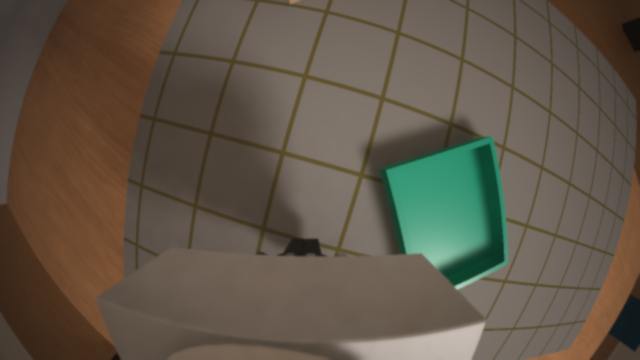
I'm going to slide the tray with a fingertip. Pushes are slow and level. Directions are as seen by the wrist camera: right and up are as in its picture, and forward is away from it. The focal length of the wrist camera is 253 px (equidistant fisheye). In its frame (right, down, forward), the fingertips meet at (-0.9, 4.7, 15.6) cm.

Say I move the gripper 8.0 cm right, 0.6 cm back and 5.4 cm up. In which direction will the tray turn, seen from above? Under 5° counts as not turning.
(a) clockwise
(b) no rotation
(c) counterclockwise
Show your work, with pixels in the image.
The push goes from (305, 254) to (431, 168).
In the image, it goes mostly right.
The center of mass is at (451, 220). Projected to the push's height, it's at (456, 223).
The push's line passes above the center of mass.
Pushing right, above the center of mass, turns it clockwise.
Answer: a
